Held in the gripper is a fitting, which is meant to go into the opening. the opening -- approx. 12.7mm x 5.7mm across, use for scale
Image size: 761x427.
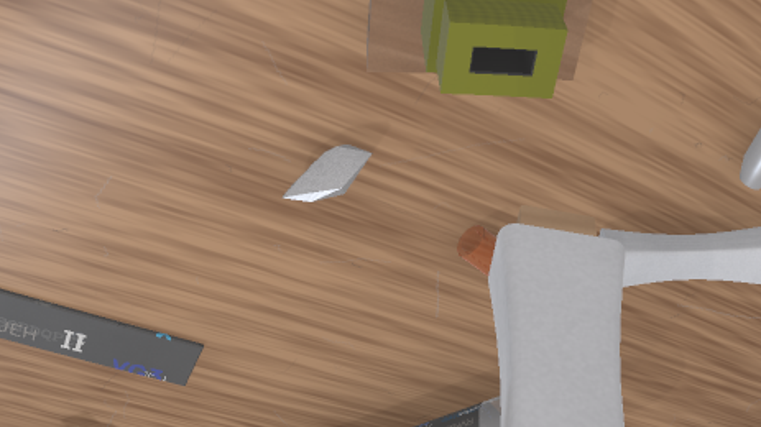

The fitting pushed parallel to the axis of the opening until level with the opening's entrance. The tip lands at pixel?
(505, 50)

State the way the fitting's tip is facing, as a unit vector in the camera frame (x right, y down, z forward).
[0.00, -0.73, 0.69]

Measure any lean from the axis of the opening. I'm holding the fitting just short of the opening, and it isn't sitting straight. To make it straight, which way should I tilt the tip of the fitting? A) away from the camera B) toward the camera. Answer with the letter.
B

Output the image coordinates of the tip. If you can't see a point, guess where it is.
(554, 222)

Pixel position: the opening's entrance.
(503, 61)

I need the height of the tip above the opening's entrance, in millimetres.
54 mm

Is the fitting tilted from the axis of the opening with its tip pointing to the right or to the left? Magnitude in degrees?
Right, 8°

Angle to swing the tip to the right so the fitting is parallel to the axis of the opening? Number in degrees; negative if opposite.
-8

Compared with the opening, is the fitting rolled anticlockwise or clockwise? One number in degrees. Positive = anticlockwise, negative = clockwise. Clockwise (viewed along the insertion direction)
-2

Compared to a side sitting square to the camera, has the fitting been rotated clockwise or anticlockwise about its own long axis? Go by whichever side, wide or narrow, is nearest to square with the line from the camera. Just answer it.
Clockwise

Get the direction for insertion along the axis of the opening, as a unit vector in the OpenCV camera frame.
[-0.16, -0.78, 0.60]

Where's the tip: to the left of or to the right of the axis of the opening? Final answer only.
Right

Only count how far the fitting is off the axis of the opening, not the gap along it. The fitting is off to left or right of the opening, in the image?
Right

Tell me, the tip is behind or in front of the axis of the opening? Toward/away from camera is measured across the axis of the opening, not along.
In front

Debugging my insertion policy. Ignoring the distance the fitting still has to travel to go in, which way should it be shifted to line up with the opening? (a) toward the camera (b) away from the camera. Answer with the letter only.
b

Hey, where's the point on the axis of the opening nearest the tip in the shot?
(550, 235)

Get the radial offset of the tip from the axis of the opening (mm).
3 mm
